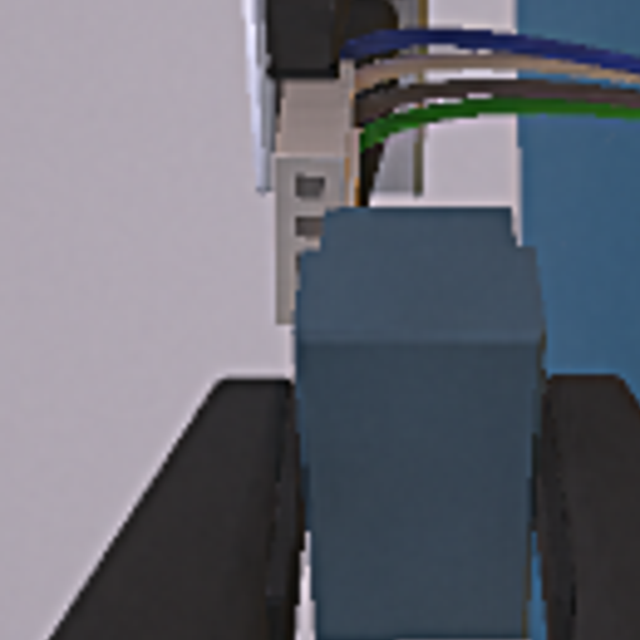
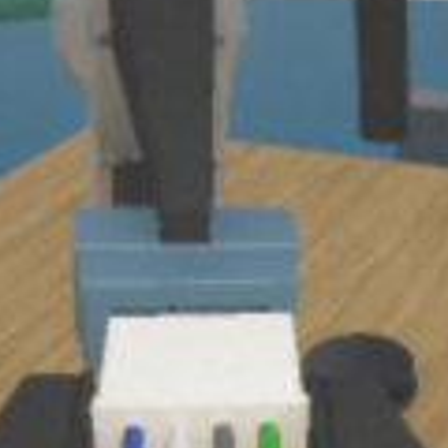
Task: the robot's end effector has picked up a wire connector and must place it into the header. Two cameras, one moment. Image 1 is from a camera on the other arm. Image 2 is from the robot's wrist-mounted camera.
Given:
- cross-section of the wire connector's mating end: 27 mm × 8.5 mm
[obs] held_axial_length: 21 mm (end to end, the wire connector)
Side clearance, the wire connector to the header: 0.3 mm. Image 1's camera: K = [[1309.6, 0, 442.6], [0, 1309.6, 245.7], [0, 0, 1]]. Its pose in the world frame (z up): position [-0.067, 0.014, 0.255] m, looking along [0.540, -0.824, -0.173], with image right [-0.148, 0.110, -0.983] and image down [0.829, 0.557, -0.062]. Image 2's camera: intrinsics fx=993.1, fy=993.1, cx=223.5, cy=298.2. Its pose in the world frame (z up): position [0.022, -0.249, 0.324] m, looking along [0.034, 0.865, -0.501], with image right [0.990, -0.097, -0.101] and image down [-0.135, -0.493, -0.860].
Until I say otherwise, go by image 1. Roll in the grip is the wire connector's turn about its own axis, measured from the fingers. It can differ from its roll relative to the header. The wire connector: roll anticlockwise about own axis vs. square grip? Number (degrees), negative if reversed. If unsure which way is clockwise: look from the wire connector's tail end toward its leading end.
2
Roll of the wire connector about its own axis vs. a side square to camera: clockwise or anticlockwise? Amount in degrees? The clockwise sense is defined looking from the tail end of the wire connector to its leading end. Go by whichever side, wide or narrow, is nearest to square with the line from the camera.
clockwise, 3 degrees
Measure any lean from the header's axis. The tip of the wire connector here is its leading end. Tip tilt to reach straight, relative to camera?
5° toward the camera.
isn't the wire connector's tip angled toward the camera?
no
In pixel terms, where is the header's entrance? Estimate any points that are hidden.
(419,351)
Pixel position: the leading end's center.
(308,246)
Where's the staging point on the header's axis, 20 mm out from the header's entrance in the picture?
(418,251)
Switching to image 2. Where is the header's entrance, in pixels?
(190,327)
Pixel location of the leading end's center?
(201,337)
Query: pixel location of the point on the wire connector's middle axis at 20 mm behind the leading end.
(200,425)
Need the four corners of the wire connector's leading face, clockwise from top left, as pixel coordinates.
(110,316), (291,312), (290,357), (115,361)
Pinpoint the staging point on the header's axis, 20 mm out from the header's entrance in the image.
(199,401)
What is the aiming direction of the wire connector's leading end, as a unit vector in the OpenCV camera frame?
[-0.01, -0.57, 0.82]
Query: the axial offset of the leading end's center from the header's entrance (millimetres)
20.9 mm
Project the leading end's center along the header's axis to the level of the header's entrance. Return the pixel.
(190,262)
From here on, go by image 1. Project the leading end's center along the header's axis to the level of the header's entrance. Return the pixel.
(296,350)
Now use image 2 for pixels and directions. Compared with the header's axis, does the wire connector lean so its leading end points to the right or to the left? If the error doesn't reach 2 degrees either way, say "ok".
right
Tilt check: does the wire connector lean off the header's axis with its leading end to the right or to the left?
right
